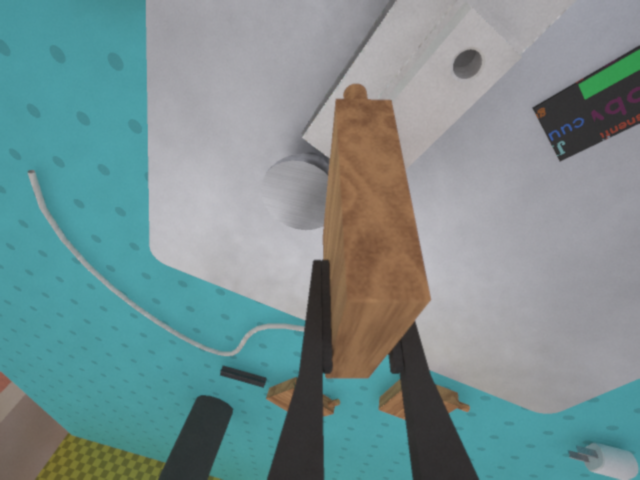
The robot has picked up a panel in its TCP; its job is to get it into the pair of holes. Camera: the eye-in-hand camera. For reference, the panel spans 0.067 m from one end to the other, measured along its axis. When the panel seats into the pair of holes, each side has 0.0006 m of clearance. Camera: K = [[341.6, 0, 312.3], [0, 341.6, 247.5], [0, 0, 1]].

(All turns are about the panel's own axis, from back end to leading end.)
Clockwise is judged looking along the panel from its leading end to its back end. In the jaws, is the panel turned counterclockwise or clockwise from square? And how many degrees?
2° counterclockwise

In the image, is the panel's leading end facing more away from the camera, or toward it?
away
